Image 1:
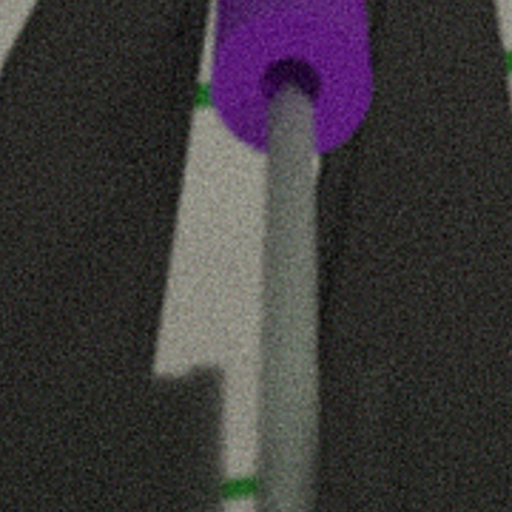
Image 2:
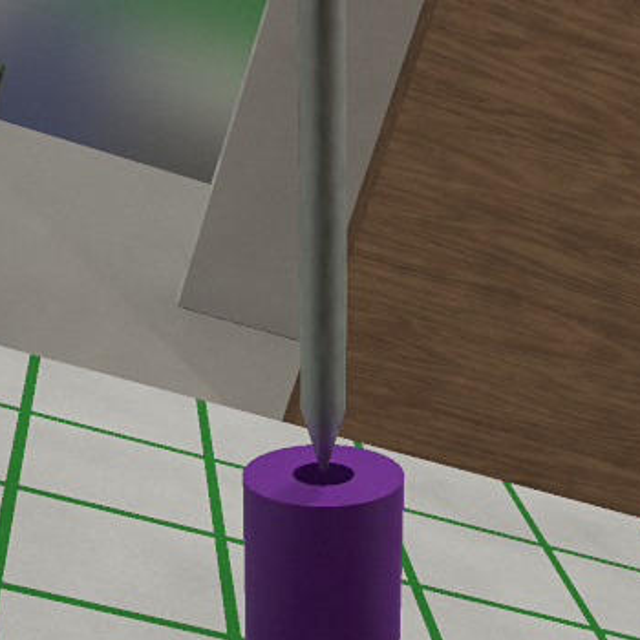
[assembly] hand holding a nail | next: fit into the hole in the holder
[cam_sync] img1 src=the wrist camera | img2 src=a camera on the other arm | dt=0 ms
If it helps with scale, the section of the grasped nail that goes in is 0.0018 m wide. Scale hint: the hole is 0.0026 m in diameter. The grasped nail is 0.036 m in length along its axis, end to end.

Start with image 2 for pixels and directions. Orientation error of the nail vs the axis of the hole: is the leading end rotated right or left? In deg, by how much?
Right, 1°
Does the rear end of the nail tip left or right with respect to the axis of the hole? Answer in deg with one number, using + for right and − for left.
-1
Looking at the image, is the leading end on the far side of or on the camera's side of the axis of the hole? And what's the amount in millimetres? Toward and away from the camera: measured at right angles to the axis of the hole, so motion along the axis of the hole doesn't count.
0.0 mm
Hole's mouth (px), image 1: (290,85)
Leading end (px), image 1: (290,87)
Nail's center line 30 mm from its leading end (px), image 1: (286,503)
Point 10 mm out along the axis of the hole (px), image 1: (292,193)
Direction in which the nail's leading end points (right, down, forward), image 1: [-0.03, -0.37, 0.93]
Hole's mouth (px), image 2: (323,473)
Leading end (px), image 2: (323,470)
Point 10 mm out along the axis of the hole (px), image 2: (324,235)
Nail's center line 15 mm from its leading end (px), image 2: (321,100)
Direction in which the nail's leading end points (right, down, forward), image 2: [0.00, 0.93, 0.38]
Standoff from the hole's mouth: 0.2 mm
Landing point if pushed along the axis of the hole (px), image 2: (323,473)
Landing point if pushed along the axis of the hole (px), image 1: (290,85)
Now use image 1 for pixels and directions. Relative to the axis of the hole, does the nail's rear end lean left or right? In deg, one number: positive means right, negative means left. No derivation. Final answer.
-1
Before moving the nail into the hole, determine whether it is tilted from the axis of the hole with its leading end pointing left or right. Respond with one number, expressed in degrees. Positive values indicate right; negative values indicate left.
+1
